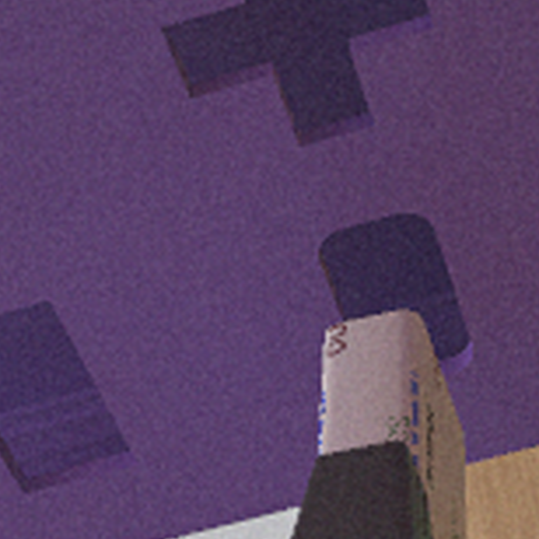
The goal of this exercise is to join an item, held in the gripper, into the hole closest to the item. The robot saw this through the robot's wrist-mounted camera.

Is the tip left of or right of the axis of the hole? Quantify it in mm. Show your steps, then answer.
Tip at (396, 382), hole at (398, 304)
Gap along the axis ≈ 9.2 mm
Pushed straight in, it lands at (389, 306)
Its miss has a component of 8.6 px left
Scale that way ≈ 13.04 px/mm
Offset = 8.6 / 13.04 = 0.7 mm
Final answer: Left, 0.7 mm

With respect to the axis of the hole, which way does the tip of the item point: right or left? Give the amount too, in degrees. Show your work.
Tip at (396, 382)
10 mm back along its center line: (395, 481)
If it were straight, that would be at (405, 475)
The difference has a component of 10.6 px left
At about 14.64 px/mm, that's 10.6 / 14.64 = 0.7 mm
Its back end leans asin(0.7 / 10) = 4° that way, so its tip points right
Final answer: Right, 4°

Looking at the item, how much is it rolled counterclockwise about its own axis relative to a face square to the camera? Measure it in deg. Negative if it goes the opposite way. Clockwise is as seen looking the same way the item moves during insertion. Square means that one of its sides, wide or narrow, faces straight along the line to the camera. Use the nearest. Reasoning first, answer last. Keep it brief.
Across its tip, its midline runs from (358, 390) to (435, 374)
Square to the camera, that would run from (356, 382) to (436, 383)
So it's rolled about 17° counterclockwise
Final answer: 17
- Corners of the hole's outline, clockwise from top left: (310, 237), (426, 205), (479, 366), (372, 395)
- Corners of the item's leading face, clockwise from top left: (332, 326), (411, 309), (457, 435), (383, 450)
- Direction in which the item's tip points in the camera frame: [0.00, -0.71, 0.70]
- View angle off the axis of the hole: 37°
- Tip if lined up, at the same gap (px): (405, 380)
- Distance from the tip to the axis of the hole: 0.7 mm
